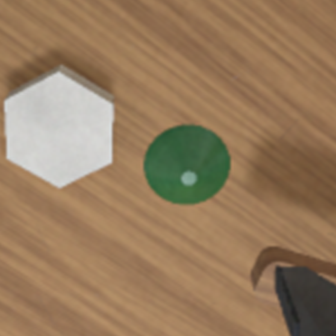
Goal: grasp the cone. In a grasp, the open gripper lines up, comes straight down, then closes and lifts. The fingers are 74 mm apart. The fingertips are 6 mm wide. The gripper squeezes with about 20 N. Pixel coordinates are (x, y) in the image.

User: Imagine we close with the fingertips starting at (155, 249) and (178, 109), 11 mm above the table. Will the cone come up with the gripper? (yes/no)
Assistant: no
